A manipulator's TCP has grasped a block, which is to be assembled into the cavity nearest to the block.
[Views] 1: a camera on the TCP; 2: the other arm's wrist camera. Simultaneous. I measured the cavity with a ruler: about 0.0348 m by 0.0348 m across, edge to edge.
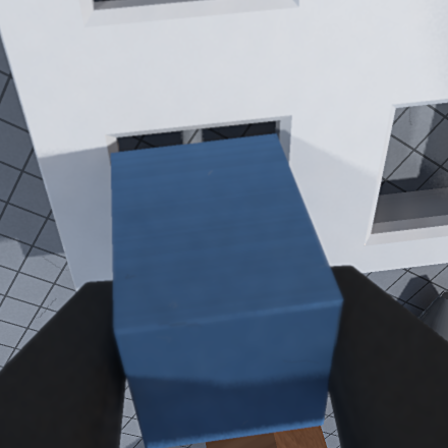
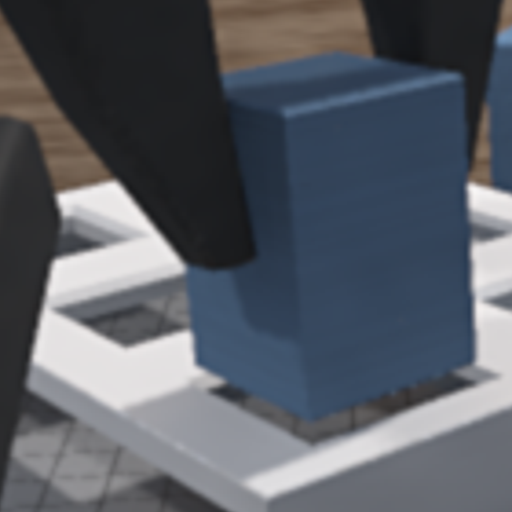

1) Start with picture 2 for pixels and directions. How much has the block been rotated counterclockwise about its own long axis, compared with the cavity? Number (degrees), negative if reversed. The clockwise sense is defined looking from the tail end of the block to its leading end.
0.7

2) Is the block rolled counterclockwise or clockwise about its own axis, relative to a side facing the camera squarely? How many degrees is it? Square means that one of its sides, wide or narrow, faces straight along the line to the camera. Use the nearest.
Counterclockwise, 33.9 deg

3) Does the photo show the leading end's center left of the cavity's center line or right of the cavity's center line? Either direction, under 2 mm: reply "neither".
neither

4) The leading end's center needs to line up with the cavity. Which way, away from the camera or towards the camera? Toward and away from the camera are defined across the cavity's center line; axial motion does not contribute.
Away
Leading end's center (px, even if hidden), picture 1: (199, 209)
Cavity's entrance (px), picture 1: (204, 202)
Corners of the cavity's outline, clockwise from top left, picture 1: (116, 142), (282, 124), (276, 250), (138, 266)
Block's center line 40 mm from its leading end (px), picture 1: (225, 343)
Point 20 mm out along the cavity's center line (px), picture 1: (215, 259)
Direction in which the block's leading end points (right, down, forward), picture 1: [-0.13, -0.71, 0.69]
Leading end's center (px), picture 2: (335, 366)
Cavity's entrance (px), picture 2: (342, 377)
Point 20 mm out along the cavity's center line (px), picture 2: (334, 265)
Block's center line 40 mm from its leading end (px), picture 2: (317, 136)
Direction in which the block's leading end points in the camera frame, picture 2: [0.05, 0.96, 0.26]
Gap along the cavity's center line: 2 mm
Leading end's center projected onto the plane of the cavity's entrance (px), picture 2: (336, 380)
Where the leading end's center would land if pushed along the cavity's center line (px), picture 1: (198, 202)
